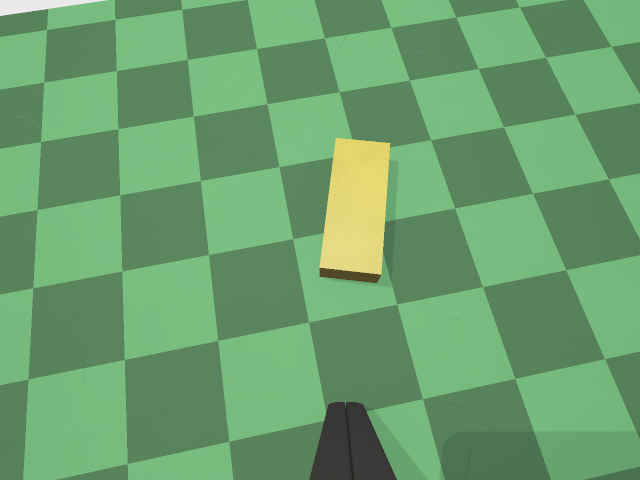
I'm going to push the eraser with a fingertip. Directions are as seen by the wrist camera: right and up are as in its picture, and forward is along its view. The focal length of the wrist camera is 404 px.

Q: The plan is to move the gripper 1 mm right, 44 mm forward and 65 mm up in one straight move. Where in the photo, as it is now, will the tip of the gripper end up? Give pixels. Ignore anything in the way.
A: (340, 207)

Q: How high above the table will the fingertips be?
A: -12 mm

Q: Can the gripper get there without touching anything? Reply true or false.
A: false
